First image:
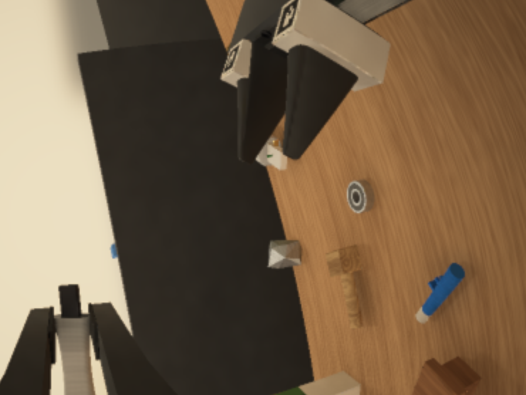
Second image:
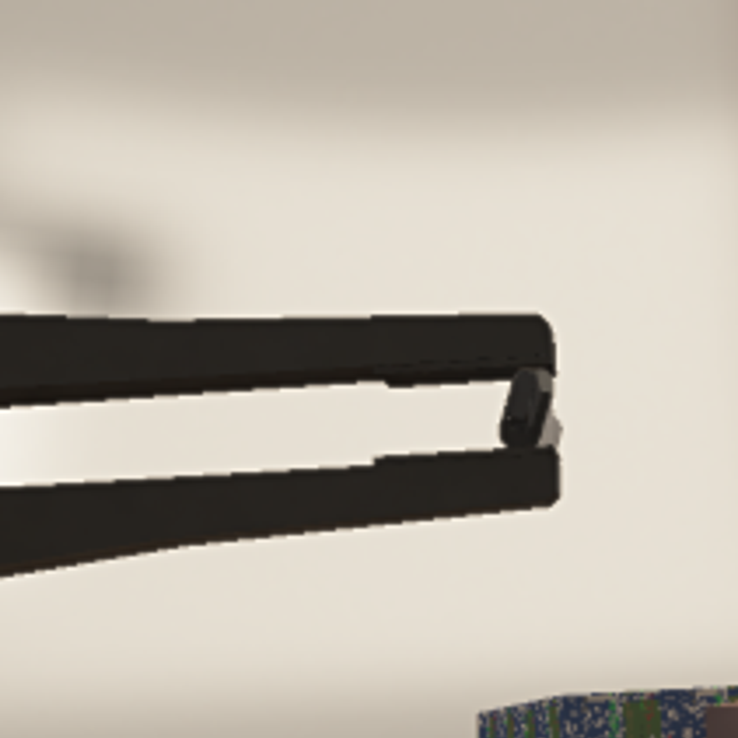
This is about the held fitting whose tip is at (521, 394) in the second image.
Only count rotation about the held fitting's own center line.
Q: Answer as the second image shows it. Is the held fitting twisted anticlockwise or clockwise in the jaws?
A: clockwise
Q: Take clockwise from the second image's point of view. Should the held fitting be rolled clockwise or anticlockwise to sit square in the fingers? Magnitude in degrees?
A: 17.8° anticlockwise
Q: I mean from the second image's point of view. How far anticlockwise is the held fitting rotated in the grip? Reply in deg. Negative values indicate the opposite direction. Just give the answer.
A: -17.8
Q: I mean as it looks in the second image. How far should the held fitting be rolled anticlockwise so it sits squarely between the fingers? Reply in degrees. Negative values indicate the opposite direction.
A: 17.8
